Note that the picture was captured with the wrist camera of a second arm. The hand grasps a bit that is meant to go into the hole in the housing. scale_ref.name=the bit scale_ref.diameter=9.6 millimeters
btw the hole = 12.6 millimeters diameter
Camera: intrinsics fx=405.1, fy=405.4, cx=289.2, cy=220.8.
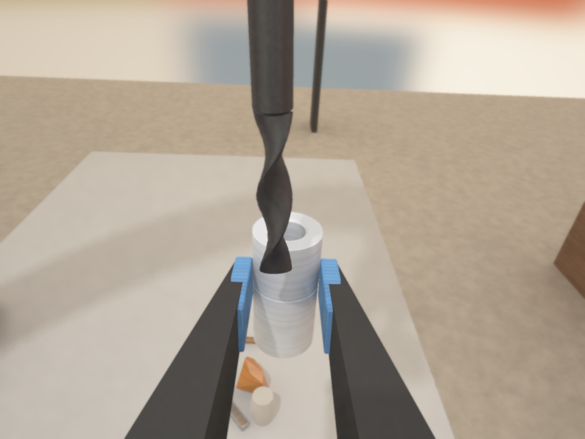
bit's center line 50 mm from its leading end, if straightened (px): [280, 97]
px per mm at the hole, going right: 2.9
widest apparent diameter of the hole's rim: 36 px
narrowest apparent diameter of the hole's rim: 20 px
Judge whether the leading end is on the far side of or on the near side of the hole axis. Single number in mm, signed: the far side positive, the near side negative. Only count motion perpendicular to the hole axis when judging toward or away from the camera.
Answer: -23.6
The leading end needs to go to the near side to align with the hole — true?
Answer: no
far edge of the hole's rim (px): [288, 219]
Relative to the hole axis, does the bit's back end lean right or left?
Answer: left
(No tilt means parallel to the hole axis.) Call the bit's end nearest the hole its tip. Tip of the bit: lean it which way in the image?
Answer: Left
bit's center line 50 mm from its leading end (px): [272, 96]
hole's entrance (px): [287, 229]
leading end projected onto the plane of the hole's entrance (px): [275, 271]
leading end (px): [275, 269]
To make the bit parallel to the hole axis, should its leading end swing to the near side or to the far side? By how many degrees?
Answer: far side, 0.3°
